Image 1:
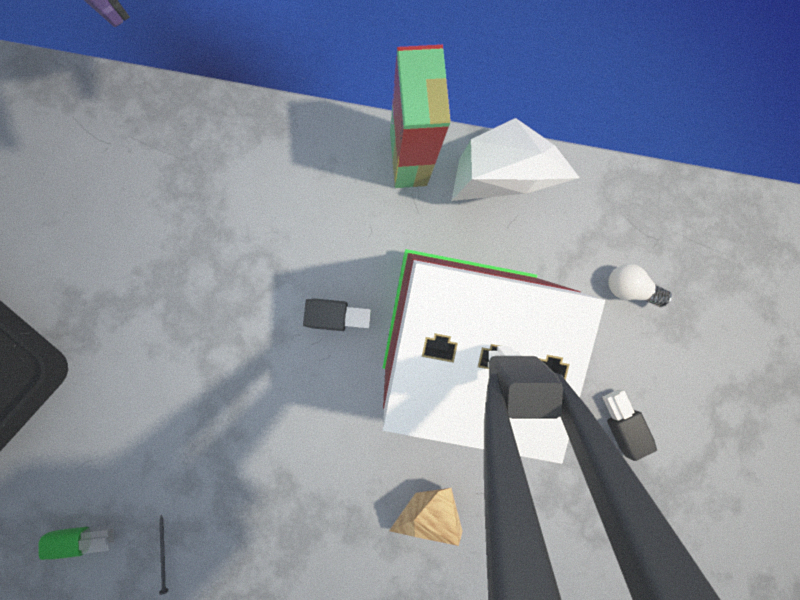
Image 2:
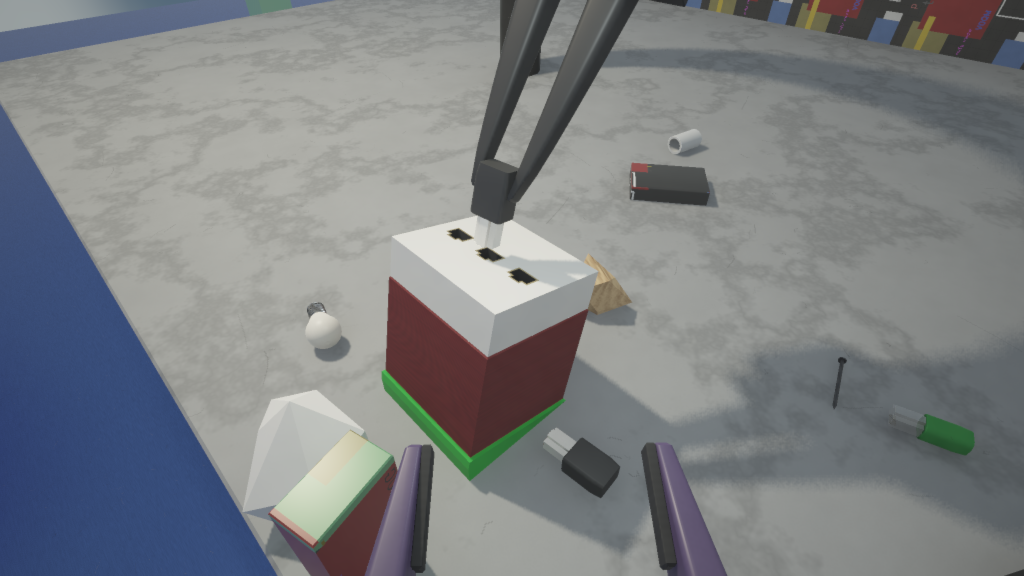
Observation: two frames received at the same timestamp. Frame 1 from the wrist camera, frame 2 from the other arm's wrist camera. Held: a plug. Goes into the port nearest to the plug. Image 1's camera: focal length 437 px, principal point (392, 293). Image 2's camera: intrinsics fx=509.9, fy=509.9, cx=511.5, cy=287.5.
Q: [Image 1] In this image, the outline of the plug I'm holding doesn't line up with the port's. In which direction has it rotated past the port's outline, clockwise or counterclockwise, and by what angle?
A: Counterclockwise, 11°.

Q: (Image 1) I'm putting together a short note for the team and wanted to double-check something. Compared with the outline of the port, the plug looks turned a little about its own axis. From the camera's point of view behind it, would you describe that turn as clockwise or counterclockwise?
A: Counterclockwise

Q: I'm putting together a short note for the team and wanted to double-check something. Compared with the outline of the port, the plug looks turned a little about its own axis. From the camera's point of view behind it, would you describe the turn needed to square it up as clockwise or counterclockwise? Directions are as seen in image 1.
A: Clockwise

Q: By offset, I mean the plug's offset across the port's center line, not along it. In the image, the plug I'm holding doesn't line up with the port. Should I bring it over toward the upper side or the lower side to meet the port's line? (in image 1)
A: lower

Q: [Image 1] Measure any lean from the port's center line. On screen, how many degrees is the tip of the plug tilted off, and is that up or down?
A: 3°, up

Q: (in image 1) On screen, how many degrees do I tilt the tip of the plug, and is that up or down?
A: 3°, down

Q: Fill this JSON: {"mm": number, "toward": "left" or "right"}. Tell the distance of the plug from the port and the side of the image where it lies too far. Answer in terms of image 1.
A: {"mm": 1.4, "toward": "right"}

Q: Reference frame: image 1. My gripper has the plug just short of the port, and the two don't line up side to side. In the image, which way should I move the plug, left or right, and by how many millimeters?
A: Left, 1.4 mm
